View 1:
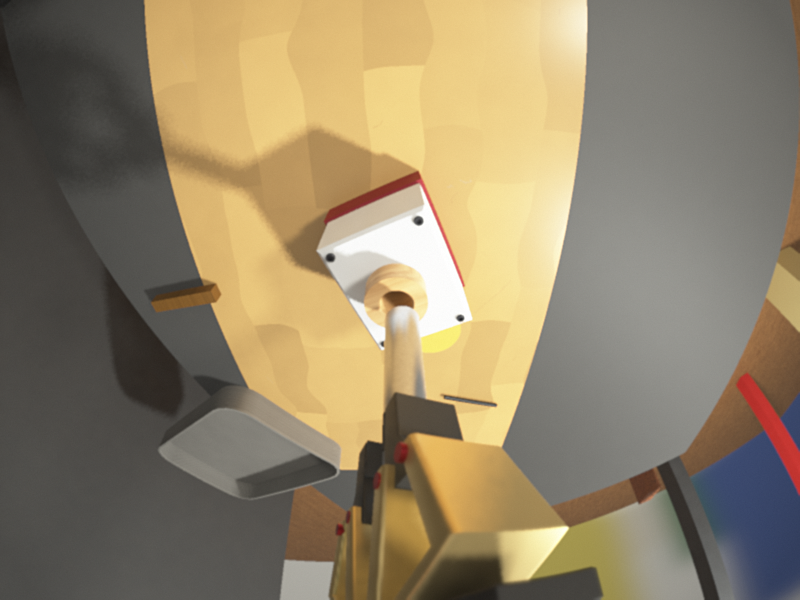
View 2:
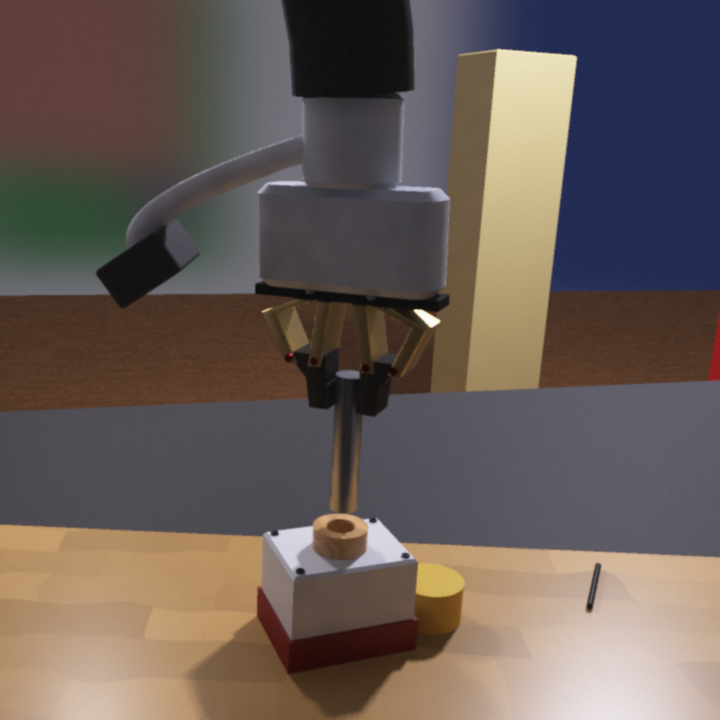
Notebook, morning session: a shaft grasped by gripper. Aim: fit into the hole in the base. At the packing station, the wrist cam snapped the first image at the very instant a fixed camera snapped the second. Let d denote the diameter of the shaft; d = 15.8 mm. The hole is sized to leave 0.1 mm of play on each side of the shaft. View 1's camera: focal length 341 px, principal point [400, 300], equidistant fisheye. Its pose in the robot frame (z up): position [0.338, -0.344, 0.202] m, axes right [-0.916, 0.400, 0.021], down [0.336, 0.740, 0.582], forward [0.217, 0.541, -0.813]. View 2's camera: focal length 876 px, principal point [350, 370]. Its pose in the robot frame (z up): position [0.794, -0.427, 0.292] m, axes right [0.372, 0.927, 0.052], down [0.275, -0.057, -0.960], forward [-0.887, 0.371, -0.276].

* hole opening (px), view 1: [396, 305]
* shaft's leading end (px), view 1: [401, 319]
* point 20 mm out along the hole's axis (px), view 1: [396, 332]
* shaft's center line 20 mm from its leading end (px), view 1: [403, 350]
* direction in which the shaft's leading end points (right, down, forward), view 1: [-0.02, -0.58, 0.81]
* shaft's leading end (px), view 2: [343, 507]
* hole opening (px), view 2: [340, 525]
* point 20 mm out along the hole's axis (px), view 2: [342, 493]
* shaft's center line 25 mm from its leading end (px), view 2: [345, 466]
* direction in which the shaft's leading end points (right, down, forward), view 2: [-0.05, 0.96, 0.28]
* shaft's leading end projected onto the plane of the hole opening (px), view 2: [342, 524]
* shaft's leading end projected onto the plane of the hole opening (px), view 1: [401, 306]

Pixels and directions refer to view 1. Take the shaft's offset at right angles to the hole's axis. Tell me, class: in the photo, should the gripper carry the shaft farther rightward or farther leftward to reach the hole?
It should carry it farther leftward.

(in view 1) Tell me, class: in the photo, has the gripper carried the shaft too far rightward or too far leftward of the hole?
It has carried it too far rightward.

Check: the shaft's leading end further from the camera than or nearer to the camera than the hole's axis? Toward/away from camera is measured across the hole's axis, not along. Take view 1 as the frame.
further

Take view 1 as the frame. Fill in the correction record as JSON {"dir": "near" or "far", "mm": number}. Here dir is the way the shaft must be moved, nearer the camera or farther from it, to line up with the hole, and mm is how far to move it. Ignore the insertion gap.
{"dir": "near", "mm": 1}

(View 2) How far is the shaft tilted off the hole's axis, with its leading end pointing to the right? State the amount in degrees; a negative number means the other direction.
0
